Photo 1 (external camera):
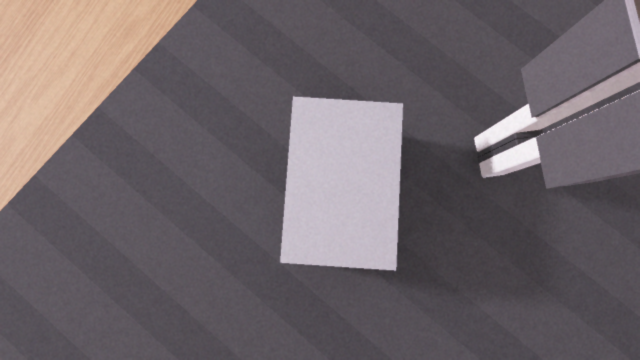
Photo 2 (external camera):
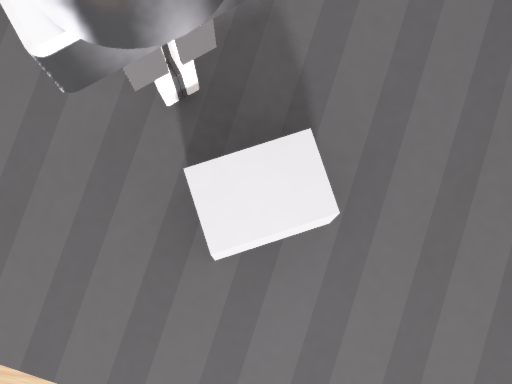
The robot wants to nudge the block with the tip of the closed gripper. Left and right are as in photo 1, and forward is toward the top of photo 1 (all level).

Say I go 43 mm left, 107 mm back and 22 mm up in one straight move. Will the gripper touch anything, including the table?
No.
